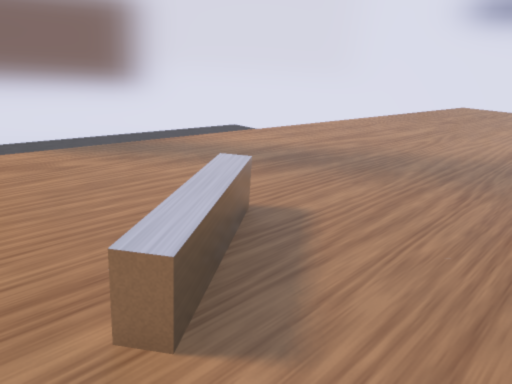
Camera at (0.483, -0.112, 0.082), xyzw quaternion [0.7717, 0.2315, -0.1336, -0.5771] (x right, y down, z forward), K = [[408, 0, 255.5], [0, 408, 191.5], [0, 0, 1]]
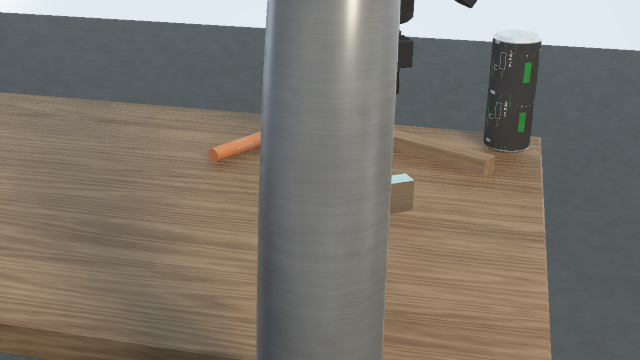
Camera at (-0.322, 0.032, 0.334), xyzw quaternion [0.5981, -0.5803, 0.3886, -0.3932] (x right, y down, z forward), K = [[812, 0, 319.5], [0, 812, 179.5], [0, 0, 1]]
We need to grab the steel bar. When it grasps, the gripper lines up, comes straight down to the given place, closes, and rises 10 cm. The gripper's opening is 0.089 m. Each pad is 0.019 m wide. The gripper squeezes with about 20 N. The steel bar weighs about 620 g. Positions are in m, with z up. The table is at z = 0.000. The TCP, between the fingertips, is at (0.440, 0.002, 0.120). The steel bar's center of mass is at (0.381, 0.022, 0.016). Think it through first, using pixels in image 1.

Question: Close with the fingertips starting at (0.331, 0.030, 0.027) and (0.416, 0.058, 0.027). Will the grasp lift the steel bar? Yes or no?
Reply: Open fingertips: (136, 171) and (312, 193)
Their height above the table: 0.027 m
Way in: clear.
The fingers overlap it by 0.005 m from their tips.
Width at the pads: 0.019 m
Once gripped, the pads press on it head-on.
Weight: about 620 g
Center of mass: (204, 220), 0.023 m horizontally from the middle of where it's gripped
The pads can hold that.
Answer: Yes
